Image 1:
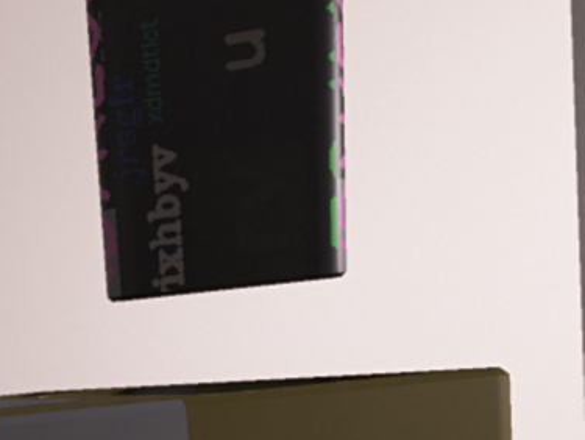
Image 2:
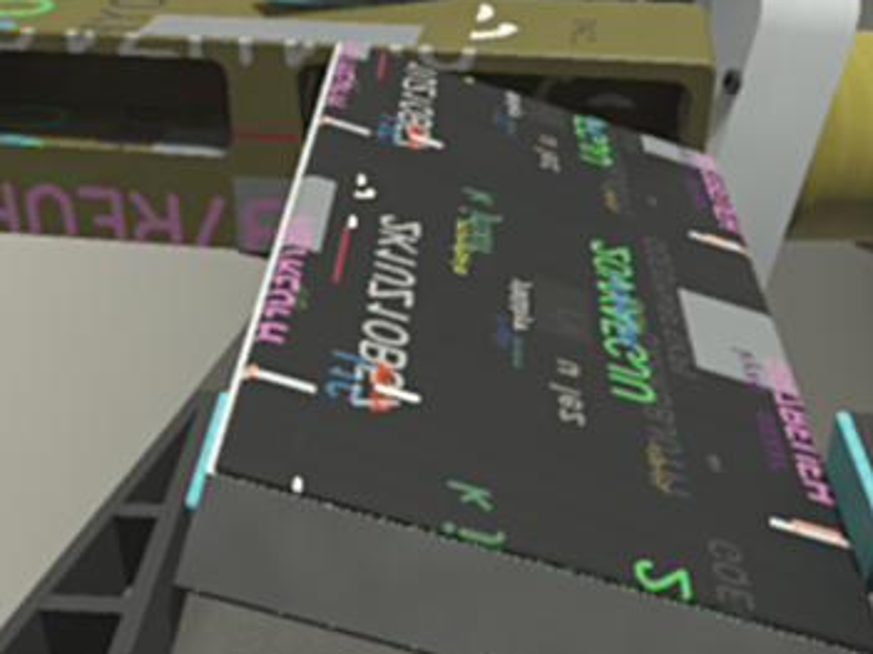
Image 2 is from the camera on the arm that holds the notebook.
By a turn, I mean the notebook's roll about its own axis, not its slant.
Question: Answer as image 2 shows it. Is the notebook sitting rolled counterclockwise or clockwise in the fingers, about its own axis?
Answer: Clockwise
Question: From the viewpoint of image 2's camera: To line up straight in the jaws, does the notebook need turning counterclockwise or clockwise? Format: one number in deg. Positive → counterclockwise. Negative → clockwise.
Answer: 18
